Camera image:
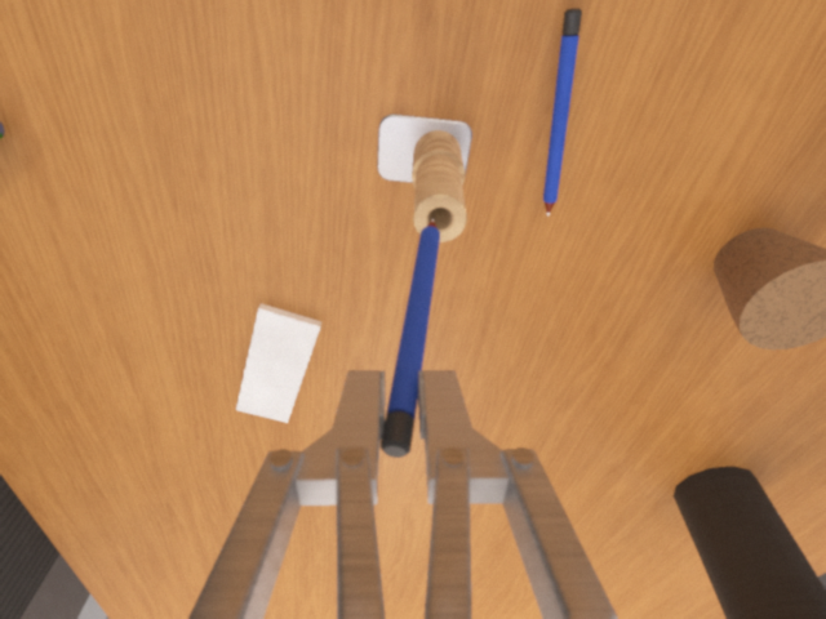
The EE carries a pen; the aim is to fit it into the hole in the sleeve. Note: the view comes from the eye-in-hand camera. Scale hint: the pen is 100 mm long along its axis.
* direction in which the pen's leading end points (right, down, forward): [0.12, -0.70, 0.70]
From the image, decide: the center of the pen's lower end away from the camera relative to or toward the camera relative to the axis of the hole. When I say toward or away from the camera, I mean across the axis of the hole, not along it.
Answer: toward
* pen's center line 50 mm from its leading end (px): [418, 307]
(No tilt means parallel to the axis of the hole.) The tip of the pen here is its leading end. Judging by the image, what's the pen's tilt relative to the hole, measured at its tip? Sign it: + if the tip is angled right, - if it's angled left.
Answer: 6°
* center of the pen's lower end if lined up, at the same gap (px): [440, 223]
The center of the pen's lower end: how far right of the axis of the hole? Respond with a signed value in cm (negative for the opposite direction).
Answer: -0.3
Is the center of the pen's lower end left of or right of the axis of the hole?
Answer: left
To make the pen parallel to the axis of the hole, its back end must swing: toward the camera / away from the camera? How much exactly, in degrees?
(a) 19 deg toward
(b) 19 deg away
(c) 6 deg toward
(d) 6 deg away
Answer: c
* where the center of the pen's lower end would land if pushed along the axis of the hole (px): [432, 216]
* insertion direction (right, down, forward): [0.03, -0.62, 0.78]
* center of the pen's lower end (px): [432, 219]
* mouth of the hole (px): [440, 219]
